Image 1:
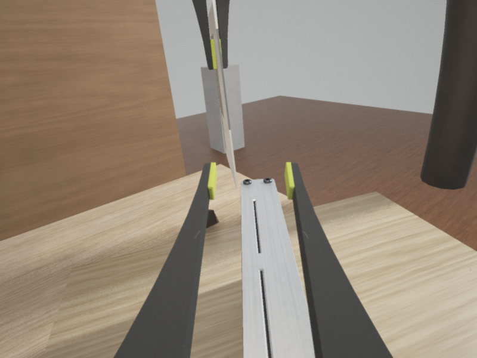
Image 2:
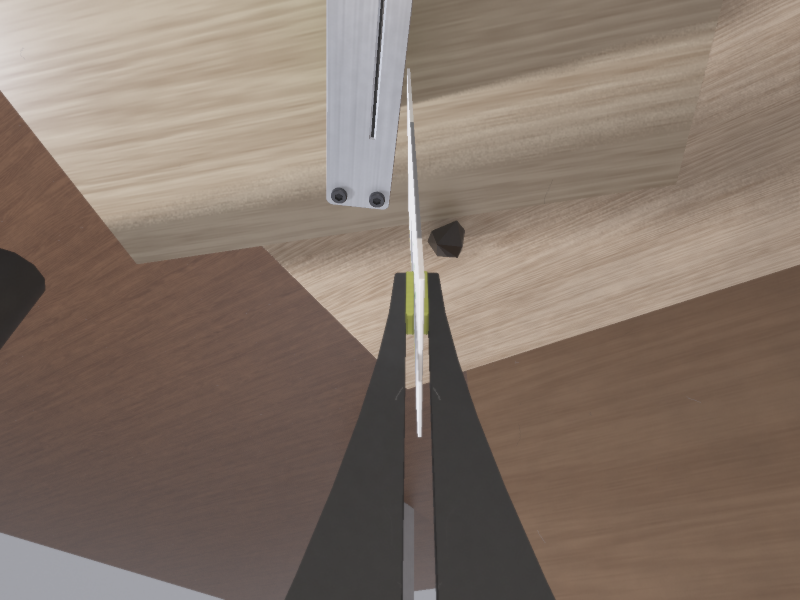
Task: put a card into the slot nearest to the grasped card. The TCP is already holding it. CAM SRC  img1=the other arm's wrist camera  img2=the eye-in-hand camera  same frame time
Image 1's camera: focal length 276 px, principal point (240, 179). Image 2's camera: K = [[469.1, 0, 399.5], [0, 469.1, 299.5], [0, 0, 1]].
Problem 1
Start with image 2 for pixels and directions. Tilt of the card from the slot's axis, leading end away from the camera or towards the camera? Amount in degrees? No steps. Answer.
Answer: Towards, 1 deg
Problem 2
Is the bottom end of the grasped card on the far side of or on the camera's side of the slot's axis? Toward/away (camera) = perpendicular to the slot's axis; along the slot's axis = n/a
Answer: Far side
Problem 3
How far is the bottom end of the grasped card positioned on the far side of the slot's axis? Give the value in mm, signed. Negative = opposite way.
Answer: 17.5
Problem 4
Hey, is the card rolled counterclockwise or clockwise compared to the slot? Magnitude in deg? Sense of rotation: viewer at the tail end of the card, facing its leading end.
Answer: Counterclockwise, 8 deg
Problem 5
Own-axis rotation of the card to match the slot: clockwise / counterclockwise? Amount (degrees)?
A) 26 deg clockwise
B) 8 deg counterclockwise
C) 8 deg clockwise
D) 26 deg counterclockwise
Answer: C
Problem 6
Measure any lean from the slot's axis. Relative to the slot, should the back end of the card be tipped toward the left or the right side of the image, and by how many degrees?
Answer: Toward the left side, 2 degrees
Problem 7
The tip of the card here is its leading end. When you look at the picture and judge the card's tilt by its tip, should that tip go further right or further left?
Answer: The tip should go further right.
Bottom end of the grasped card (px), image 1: (231, 170)
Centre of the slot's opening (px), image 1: (256, 222)
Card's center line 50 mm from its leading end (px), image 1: (220, 86)
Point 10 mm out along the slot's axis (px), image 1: (255, 208)
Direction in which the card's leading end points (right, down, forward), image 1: [0.11, 0.90, 0.42]
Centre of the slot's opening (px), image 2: (378, 63)
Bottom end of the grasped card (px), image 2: (409, 154)
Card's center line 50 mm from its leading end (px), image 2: (414, 256)
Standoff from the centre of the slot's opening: 28.2 mm
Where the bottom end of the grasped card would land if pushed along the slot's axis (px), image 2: (409, 116)
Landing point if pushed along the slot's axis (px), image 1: (235, 208)
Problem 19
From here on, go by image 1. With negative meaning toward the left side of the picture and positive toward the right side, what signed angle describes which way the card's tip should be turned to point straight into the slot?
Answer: -2°
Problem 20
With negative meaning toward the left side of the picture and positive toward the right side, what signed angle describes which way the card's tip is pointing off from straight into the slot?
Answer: +2°
